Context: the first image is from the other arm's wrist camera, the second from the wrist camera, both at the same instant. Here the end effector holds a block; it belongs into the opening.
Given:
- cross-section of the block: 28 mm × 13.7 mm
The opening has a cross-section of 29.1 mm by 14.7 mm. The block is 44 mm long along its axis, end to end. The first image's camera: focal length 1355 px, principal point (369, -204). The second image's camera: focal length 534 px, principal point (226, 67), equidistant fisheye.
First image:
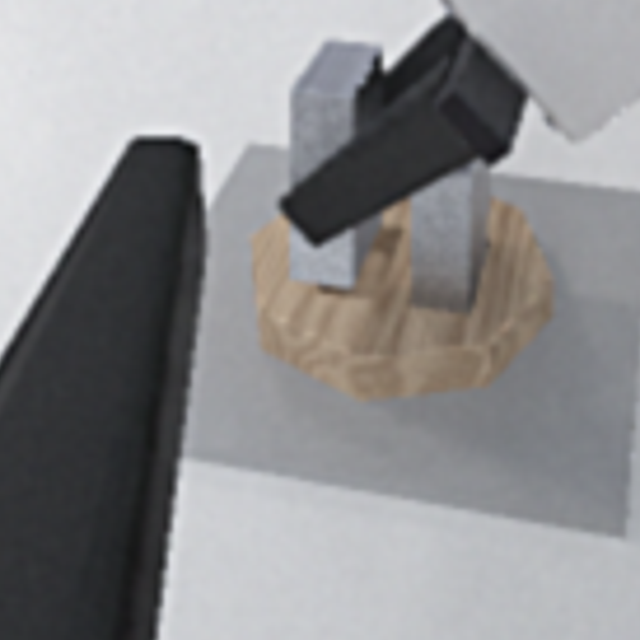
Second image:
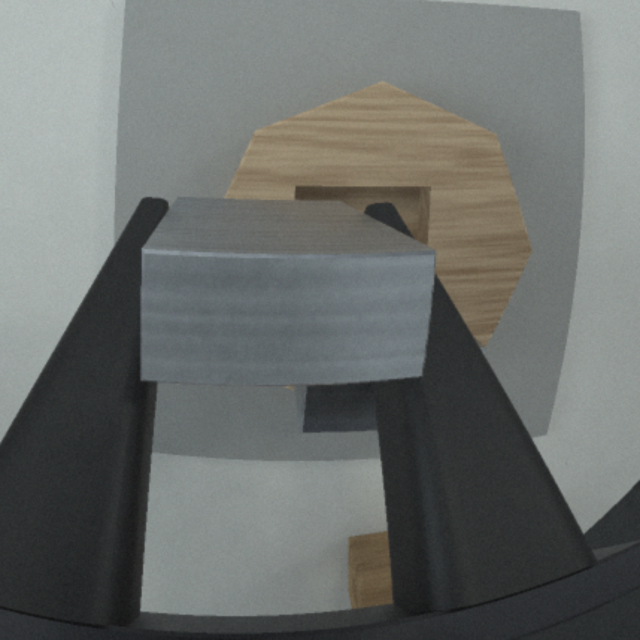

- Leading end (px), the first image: (338, 250)
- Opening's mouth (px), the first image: (362, 259)
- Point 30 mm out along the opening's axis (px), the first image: (360, 149)
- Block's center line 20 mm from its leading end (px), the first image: (338, 168)
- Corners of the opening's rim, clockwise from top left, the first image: (347, 220), (404, 228), (377, 301), (316, 292)
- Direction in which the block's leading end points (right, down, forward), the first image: [0.00, 0.98, 0.22]
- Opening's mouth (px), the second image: (363, 221)
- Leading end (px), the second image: (257, 237)
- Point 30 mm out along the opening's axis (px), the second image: (399, 251)
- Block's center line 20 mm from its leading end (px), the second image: (268, 264)
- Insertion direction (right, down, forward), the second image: [0.06, 0.13, 0.99]
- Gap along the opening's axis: 17.6 mm
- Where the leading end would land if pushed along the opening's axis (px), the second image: (257, 221)
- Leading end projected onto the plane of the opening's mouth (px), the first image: (340, 317)
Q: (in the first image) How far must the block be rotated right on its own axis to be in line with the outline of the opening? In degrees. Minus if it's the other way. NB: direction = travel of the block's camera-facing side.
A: 0.0
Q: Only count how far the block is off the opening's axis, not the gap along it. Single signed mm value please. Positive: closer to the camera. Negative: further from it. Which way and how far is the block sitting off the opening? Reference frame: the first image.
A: 21.2
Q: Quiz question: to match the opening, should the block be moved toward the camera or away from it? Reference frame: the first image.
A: Away from it
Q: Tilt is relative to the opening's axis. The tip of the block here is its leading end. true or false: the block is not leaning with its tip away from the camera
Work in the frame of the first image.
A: true
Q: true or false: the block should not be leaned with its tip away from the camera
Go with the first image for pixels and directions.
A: false
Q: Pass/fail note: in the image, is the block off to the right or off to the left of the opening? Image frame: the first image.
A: Off to the left
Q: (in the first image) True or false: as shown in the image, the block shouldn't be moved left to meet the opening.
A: True
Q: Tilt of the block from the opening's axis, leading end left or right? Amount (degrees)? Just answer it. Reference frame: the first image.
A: 0.9° left
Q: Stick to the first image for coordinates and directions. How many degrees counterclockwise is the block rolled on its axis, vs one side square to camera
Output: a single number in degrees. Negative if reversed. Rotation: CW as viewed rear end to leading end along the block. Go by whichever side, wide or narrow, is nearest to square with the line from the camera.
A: -15.3
